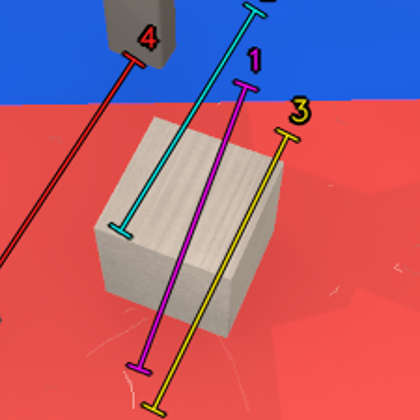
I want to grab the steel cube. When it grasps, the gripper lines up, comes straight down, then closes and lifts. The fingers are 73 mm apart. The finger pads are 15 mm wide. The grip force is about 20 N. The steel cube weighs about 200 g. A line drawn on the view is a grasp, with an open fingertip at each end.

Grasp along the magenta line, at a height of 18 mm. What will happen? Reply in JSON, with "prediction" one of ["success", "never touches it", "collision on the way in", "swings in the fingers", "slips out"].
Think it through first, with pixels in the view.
Open fingertips: (138, 369) and (246, 85)
Way in: clear.
The fingers overlap it by 11 mm from their tips.
Width at the pads: 29 mm
Once gripped, the pads press on it head-on.
Weight: about 200 g
Center of mass: (191, 229), 1 mm horizontally from the middle of where it's gripped
The pads can hold that.
Answer: {"prediction": "success"}
